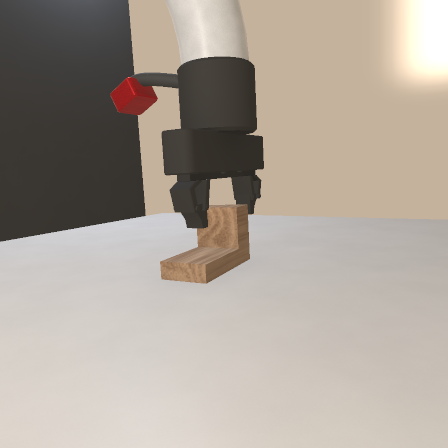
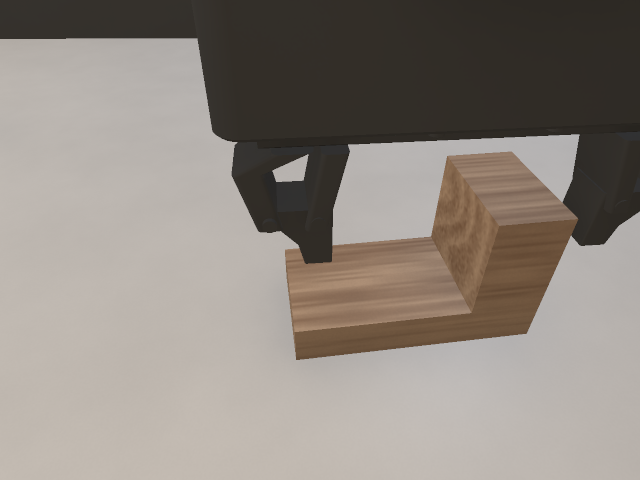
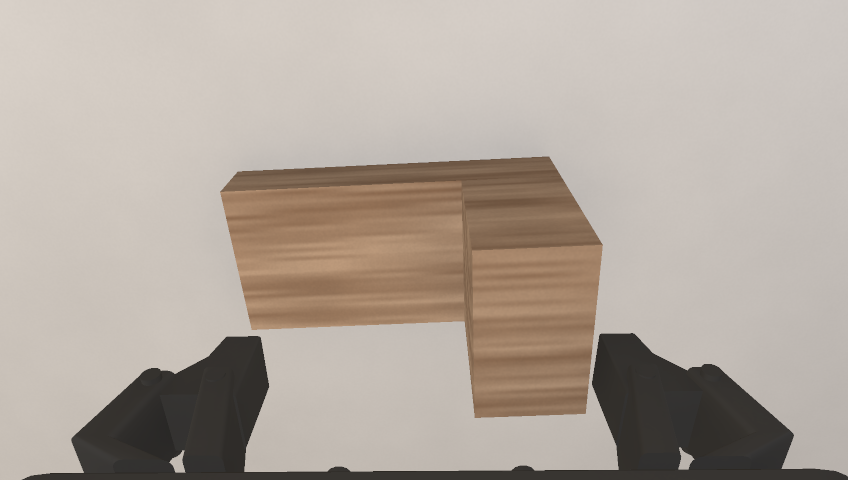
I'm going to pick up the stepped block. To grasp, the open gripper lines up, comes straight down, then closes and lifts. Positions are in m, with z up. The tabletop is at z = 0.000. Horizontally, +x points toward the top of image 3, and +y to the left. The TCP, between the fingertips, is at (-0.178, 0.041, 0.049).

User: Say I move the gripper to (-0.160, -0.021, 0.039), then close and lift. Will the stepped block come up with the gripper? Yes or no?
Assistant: No

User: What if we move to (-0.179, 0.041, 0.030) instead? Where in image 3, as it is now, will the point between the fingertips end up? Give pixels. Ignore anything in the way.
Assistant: (429, 322)

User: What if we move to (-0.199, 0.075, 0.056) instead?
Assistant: (308, 437)

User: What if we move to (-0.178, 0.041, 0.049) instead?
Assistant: (429, 361)

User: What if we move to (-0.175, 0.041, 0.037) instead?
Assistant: (429, 325)
